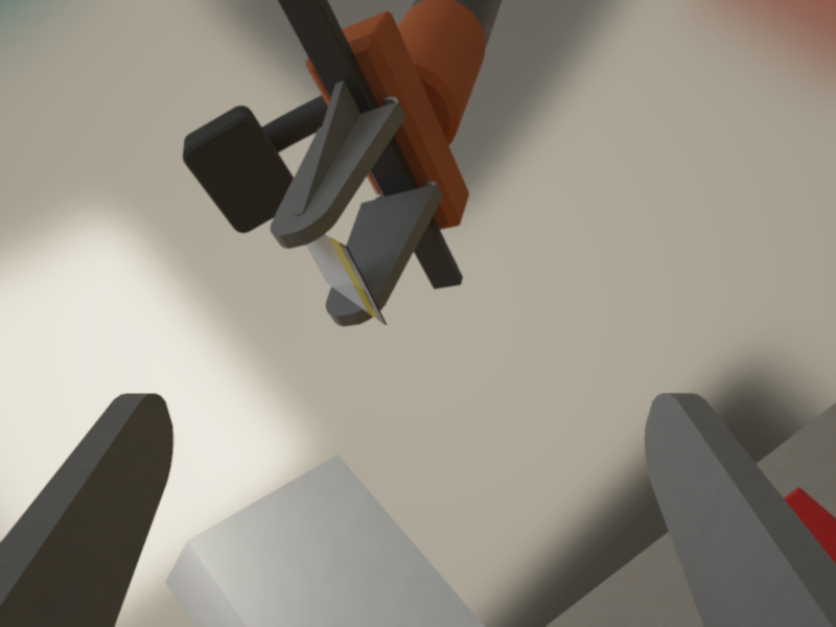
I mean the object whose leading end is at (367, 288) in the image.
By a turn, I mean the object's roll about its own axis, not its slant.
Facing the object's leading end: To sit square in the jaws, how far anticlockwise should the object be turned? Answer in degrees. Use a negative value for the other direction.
+5
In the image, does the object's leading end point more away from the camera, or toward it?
Toward
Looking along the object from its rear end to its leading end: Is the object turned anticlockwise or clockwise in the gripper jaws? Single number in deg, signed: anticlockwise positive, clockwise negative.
+5
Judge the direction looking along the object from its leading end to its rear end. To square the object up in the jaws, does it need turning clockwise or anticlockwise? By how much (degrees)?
Anticlockwise, 5°
